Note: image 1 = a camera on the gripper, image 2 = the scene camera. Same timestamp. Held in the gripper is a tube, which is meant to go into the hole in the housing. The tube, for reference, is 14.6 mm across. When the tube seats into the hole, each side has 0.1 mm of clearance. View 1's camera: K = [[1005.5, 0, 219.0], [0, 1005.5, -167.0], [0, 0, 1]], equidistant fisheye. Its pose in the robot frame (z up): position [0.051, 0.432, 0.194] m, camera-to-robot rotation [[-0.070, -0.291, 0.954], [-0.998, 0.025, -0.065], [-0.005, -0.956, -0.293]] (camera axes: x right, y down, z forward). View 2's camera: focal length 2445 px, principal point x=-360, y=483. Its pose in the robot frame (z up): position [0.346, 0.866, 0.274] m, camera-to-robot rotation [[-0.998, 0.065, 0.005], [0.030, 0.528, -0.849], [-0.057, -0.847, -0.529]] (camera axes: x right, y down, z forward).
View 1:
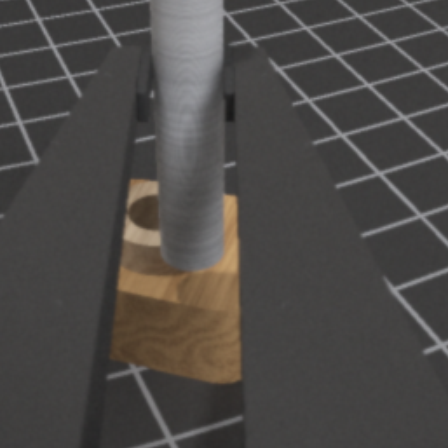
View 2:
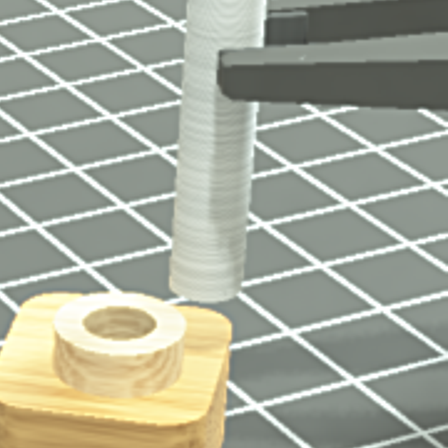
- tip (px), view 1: x=192, y=250
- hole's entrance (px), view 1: x=157, y=212
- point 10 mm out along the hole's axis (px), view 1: x=156, y=180
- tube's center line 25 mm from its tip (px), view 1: x=190, y=164
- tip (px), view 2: x=205, y=285
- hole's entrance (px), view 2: x=119, y=323
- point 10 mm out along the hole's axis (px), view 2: x=121, y=278
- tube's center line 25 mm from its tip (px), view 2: x=214, y=173
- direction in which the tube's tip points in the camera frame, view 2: [0.06, 0.85, 0.53]
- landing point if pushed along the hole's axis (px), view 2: x=204, y=299
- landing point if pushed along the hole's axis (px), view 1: x=192, y=260
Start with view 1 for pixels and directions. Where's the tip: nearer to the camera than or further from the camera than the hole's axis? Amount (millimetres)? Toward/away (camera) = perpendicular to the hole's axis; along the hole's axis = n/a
18.9 mm nearer
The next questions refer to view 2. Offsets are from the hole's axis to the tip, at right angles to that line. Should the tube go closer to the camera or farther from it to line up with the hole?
Closer
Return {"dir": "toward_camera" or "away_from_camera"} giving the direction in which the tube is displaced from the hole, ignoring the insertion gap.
{"dir": "away_from_camera"}
